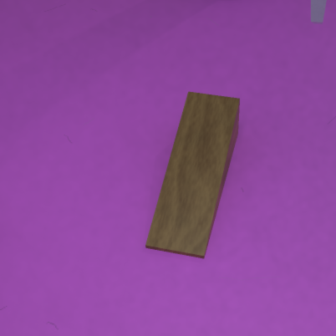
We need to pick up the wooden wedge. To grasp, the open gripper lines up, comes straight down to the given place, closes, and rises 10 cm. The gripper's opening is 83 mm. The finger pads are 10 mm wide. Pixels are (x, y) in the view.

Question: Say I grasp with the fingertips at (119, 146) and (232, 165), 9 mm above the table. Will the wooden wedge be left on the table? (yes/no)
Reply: no
